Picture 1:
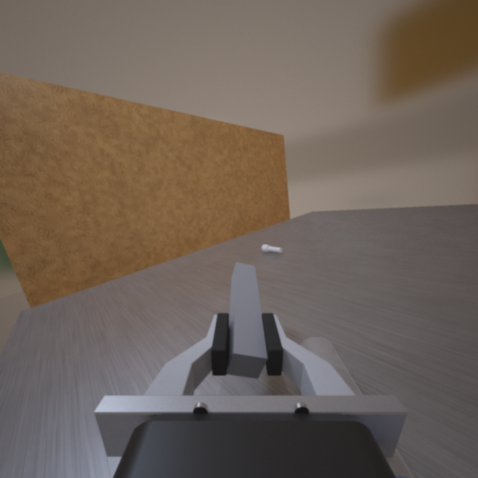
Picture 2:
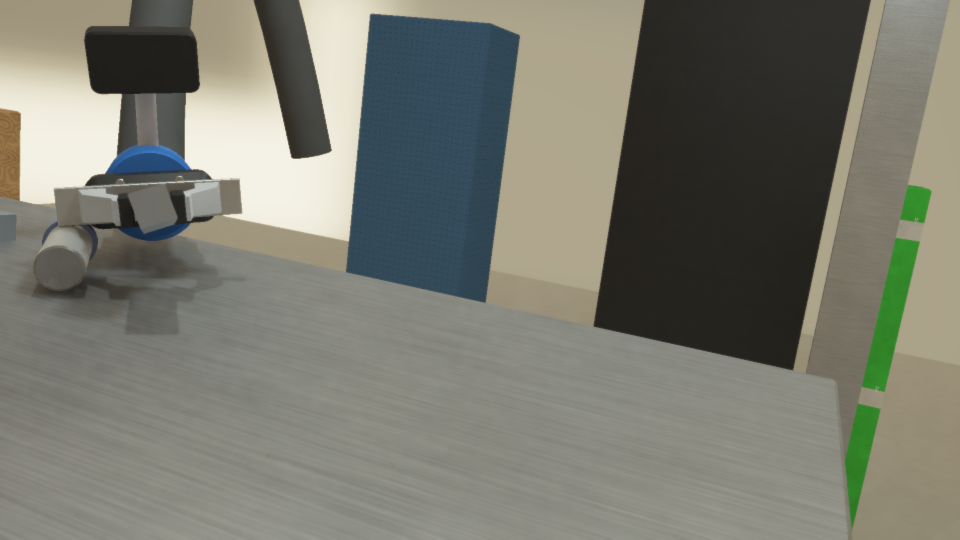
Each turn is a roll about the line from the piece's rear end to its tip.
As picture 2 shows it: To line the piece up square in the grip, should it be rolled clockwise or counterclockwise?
clockwise
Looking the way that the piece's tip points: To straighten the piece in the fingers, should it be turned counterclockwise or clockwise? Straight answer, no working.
counterclockwise
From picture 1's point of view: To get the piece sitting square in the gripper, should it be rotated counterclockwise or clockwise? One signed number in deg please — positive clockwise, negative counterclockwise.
-14
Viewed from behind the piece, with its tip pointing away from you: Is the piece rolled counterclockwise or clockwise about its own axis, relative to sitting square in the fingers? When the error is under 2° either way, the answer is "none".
clockwise
